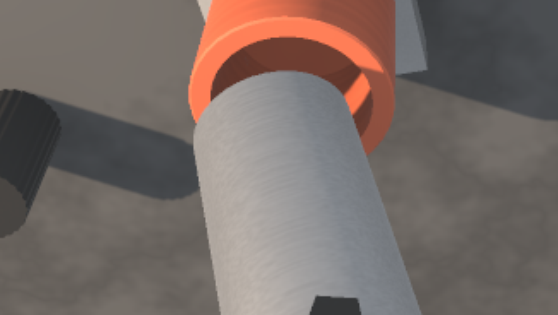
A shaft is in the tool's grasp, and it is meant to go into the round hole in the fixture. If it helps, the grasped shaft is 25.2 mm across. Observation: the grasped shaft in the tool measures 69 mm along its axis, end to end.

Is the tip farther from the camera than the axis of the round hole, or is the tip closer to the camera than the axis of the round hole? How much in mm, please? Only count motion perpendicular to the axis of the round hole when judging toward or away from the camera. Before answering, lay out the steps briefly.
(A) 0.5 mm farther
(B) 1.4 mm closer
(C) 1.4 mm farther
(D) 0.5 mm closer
Tip at (273, 132), round hole at (291, 103)
Gap along the axis ≈ 6.1 mm
Pushed straight in, it lands at (277, 107)
Its miss has a component of 6.6 px farther from the camera
Scale that way ≈ 4.77 px/mm
Offset = 6.6 / 4.77 = 1.4 mm
Final answer: C

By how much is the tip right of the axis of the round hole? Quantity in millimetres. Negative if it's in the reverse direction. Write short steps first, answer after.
Tip at (273, 132), round hole at (291, 103)
Gap along the axis ≈ 6.1 mm
Pushed straight in, it lands at (277, 107)
Its miss has a component of 13.7 px left
Scale that way ≈ 6.14 px/mm
Offset = 13.7 / 6.14 = 2.2 mm
Final answer: -2.2

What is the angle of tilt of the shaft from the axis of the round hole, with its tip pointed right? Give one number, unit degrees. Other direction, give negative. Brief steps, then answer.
Tip at (273, 132)
30 mm back along its center line: (312, 285)
If it were straight, that would be at (250, 281)
The difference has a component of 62.2 px right
At about 7.44 px/mm, that's 62.2 / 7.44 = 8.4 mm
Its back end leans asin(8.4 / 30) = 16° that way, so its tip points left
Final answer: -16

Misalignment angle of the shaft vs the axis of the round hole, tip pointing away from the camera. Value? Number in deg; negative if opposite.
-1

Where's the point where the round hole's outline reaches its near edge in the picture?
(301, 37)

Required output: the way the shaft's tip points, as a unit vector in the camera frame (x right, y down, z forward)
[-0.26, -0.55, 0.79]

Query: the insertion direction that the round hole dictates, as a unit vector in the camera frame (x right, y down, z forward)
[0.02, -0.51, 0.86]

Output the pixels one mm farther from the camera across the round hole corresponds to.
4.8

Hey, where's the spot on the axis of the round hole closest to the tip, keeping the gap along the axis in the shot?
(288, 127)
